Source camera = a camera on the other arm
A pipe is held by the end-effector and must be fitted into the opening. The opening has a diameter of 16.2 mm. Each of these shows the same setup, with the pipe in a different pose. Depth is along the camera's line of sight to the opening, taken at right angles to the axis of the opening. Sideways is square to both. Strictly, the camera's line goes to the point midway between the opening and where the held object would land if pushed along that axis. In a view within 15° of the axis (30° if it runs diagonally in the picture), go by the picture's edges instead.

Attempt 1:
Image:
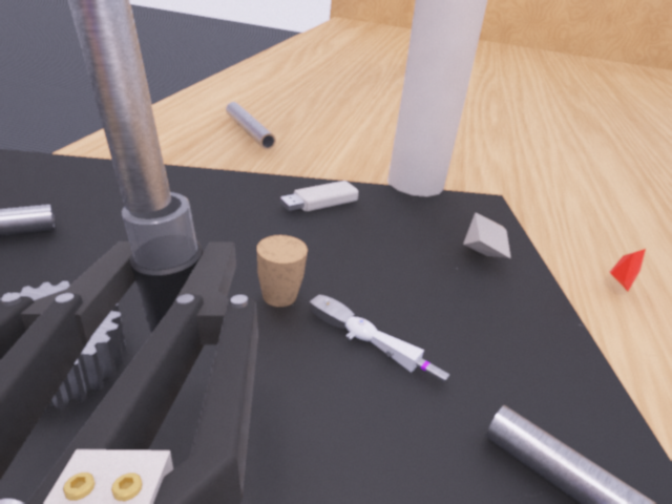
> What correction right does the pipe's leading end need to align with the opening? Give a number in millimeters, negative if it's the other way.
2
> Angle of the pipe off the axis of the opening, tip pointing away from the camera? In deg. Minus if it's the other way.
0.0
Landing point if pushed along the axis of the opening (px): (149, 207)

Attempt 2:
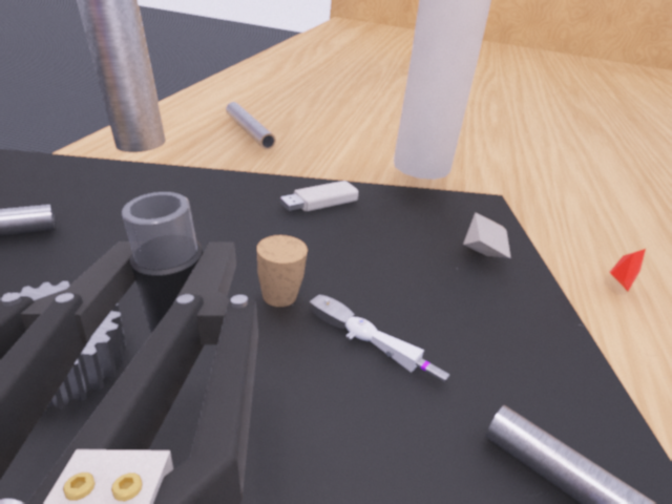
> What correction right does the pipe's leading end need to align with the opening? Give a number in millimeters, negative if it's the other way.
0
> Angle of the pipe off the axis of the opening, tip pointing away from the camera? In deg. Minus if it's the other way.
0.0
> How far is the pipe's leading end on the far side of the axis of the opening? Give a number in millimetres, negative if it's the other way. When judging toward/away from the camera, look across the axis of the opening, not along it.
0
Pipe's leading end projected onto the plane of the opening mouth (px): (155, 206)

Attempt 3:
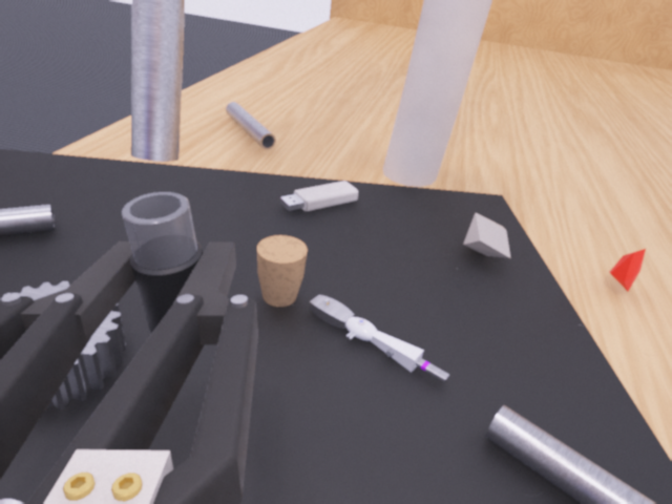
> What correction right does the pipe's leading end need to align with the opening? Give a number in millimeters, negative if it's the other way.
-3
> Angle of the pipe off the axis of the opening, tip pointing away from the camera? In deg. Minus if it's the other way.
-11.8
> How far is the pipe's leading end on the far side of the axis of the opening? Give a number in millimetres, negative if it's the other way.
6
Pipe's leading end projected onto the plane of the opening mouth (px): (164, 197)

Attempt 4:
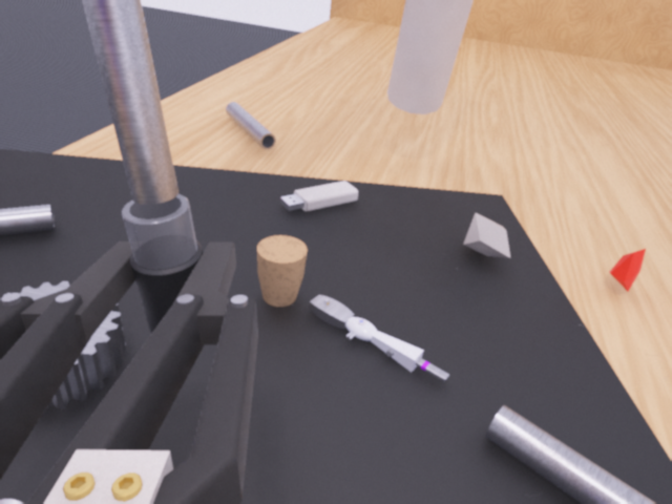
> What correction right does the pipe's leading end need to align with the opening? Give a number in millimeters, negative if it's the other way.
-1
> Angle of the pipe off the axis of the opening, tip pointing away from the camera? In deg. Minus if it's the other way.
-3.4
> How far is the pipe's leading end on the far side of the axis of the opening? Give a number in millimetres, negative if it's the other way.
2
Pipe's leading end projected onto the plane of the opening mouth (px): (157, 203)

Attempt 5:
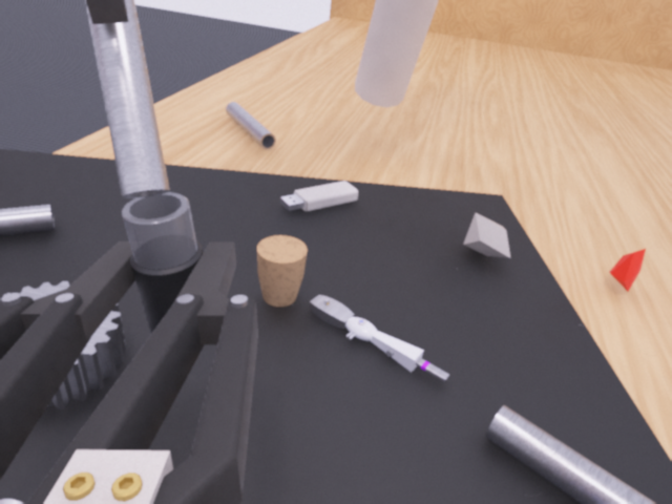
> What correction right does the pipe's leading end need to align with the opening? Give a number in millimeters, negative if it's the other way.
2
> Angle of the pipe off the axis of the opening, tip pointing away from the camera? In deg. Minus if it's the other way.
-34.4
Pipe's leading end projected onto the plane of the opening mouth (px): (149, 207)

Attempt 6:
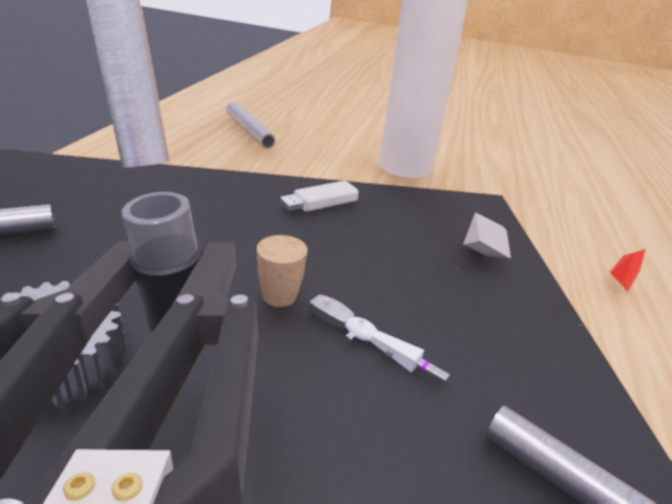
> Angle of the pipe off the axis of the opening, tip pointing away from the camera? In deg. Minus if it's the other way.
-21.3
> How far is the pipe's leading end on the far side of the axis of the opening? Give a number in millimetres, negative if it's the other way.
2
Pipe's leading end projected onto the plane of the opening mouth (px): (155, 203)

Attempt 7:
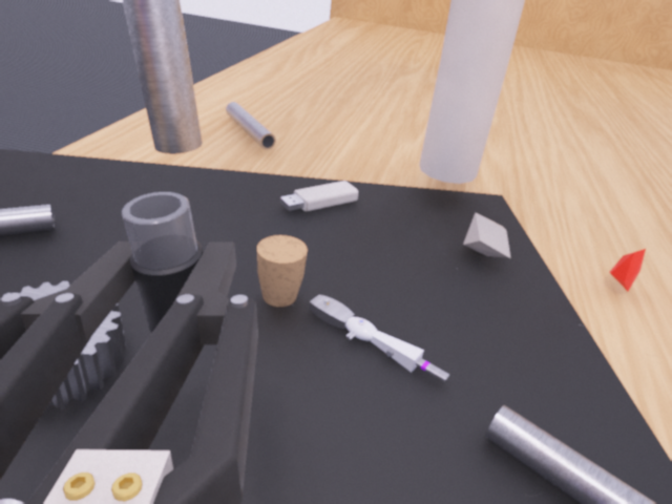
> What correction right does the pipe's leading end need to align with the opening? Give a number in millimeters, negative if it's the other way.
-11
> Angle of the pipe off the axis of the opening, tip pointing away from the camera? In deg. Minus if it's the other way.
0.0
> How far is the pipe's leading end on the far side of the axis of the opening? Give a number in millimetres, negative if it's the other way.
0
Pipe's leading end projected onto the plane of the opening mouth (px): (189, 200)

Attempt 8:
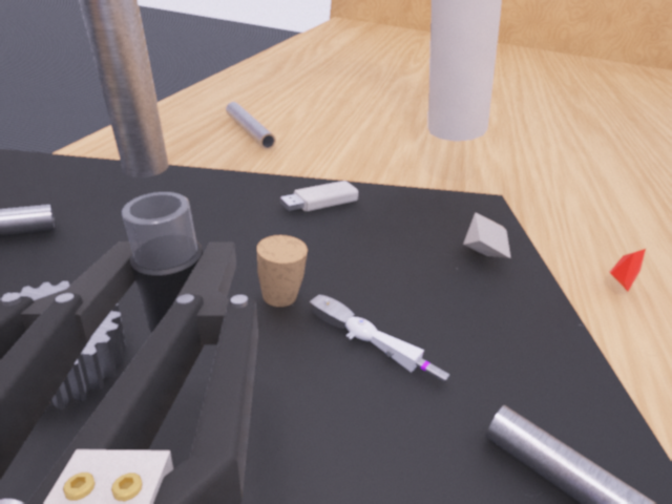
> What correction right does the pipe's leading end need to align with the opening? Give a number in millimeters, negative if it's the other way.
0
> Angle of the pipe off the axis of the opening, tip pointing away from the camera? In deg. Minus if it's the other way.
5.7
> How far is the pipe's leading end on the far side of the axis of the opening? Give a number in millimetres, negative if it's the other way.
9
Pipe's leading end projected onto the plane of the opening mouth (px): (152, 194)
